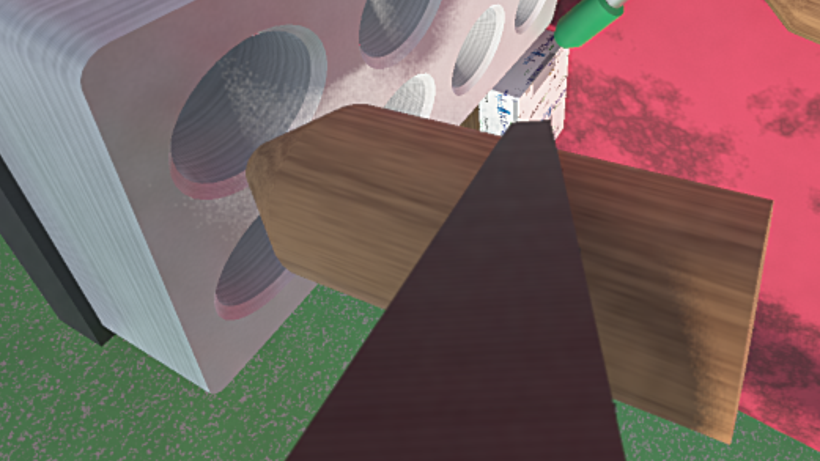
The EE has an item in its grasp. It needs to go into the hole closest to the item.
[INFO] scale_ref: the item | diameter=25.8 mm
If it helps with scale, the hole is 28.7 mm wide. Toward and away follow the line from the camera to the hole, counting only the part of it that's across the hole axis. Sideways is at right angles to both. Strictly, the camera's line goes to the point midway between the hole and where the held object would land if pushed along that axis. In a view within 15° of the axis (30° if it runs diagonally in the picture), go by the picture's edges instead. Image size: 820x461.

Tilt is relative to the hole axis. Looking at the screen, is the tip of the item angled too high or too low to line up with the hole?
Too low
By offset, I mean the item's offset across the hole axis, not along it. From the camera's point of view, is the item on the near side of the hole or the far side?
The near side.
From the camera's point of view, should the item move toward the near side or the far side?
Toward the far side.
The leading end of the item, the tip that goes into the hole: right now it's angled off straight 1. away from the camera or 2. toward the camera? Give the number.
1
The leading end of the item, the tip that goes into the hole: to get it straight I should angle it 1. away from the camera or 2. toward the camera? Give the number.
2
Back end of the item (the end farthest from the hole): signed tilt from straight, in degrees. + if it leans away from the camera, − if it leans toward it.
-16°
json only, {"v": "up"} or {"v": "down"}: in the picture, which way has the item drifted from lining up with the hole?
{"v": "down"}
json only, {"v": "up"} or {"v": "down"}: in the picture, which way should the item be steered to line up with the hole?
{"v": "up"}
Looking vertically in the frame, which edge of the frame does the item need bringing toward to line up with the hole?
The top edge
